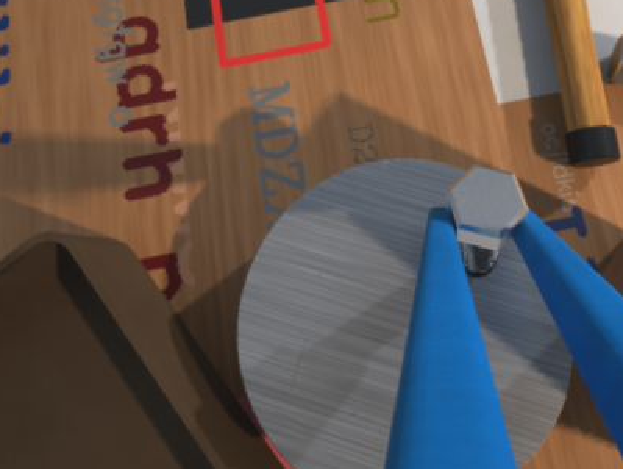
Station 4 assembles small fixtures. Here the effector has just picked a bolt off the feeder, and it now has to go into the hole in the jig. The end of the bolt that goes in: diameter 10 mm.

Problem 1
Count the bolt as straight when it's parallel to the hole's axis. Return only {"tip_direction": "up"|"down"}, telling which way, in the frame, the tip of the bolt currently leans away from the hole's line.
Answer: {"tip_direction": "down"}
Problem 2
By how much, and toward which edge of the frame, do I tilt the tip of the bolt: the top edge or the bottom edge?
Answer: 16° toward the top edge
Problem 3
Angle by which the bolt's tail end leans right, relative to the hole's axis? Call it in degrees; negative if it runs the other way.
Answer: -2
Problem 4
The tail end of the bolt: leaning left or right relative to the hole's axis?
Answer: Left
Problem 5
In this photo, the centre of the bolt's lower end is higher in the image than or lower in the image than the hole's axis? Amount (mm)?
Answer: 0 mm
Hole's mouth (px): (476,256)
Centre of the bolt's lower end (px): (477,255)
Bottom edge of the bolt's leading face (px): (478,272)
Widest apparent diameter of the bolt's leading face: 36 px
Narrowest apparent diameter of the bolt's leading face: 34 px
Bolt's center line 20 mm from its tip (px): (482,228)
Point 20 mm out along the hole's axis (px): (485,253)
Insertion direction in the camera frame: [0.05, 0.25, 0.97]
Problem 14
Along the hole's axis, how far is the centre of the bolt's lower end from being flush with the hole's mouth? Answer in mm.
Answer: Unclear when looking along the axis: roughly 0 to 10 mm. A look from the side would help.
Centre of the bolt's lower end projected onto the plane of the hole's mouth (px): (476,255)
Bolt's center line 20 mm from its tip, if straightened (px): (486,251)
